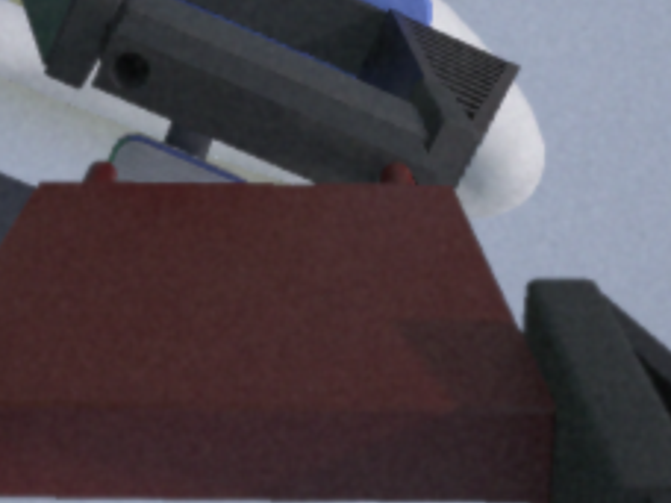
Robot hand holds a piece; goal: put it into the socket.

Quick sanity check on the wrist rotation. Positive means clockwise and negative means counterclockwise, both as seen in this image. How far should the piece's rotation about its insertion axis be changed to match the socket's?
24°
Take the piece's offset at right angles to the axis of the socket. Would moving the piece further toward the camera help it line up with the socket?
Yes
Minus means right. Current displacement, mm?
2.4 mm
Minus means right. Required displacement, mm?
-2.4 mm
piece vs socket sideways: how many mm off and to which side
2.4 mm, left
